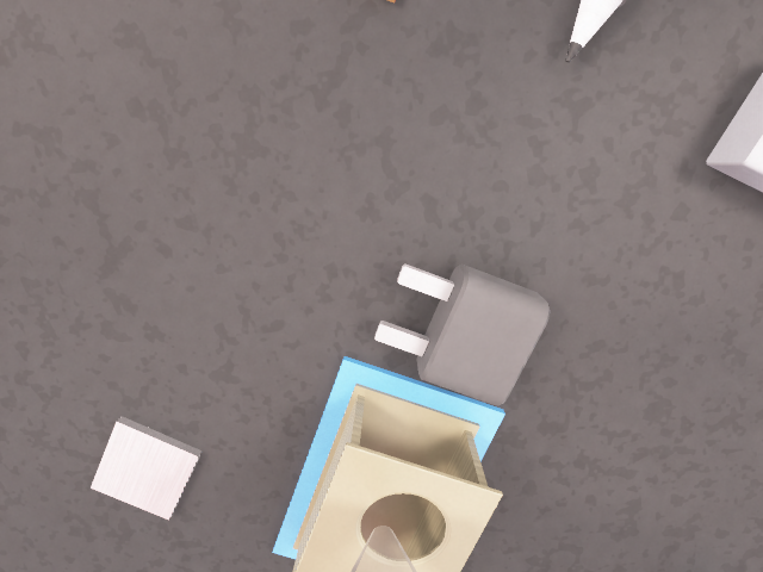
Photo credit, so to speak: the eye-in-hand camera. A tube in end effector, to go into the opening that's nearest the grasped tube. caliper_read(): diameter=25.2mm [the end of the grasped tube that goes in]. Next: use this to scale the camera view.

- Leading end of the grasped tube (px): [382, 534]
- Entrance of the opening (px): [403, 530]
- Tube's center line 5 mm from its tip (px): [382, 549]
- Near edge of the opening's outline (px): [403, 495]
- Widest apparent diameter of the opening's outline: 86 px
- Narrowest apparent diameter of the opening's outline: 68 px
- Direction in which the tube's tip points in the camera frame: [-0.01, -0.28, 0.96]
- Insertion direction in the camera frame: [0.02, -0.29, 0.96]

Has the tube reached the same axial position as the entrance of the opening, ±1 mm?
No
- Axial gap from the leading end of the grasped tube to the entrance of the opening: 10 mm
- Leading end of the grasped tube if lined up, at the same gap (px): [404, 559]

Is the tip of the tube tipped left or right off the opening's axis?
Left

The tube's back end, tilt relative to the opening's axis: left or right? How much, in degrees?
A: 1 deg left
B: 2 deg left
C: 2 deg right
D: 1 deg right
C

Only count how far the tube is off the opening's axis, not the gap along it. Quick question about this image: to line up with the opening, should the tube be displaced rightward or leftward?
It should be displaced rightward.

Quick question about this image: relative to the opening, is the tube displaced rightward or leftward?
It's displaced leftward.

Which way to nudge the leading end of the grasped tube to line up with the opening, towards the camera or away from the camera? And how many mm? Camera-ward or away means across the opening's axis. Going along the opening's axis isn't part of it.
Away, 10 mm

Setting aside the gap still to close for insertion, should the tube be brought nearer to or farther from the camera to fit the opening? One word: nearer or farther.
farther
